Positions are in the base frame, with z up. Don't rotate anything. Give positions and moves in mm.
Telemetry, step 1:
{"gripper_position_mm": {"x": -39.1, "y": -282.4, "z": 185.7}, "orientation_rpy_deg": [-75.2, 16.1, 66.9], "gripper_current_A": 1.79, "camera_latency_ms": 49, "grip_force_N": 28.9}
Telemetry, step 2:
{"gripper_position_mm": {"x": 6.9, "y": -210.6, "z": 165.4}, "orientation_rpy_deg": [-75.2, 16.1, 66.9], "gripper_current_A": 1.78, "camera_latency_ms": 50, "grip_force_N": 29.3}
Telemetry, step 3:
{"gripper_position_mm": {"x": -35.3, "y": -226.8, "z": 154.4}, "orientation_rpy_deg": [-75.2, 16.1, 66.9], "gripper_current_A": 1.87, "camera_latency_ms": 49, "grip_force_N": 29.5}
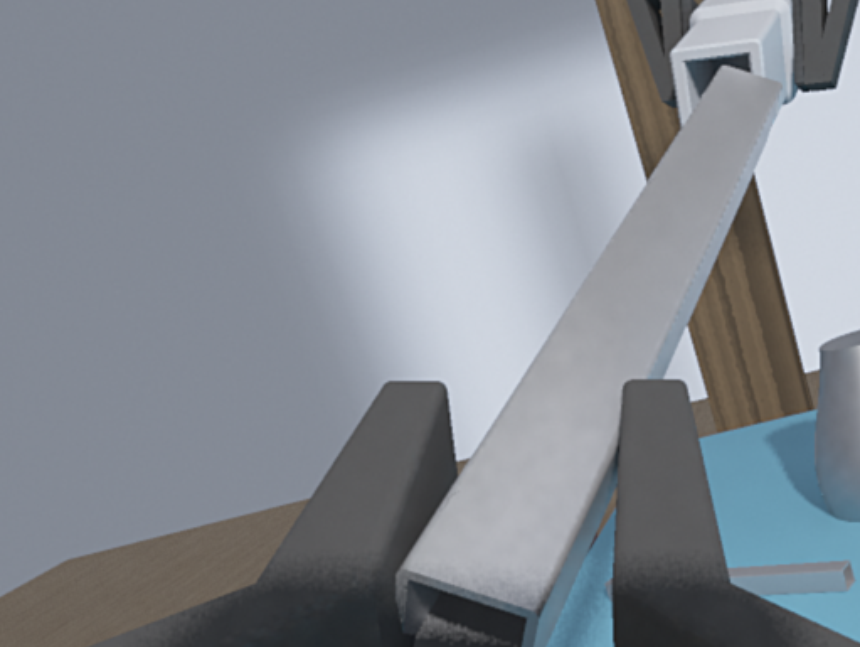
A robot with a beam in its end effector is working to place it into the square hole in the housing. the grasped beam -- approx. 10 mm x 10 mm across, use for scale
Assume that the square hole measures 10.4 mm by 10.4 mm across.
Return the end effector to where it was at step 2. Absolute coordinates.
{"x": 6.9, "y": -210.6, "z": 165.4}
